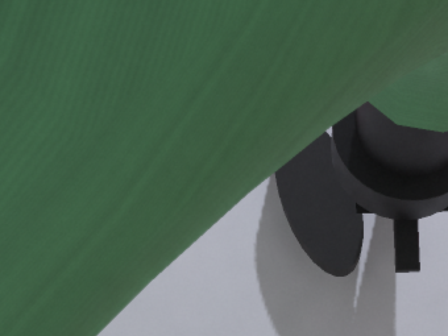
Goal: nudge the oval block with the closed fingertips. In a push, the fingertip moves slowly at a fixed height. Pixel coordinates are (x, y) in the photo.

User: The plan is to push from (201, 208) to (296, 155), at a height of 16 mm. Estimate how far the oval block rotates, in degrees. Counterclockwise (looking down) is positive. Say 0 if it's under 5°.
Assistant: -24
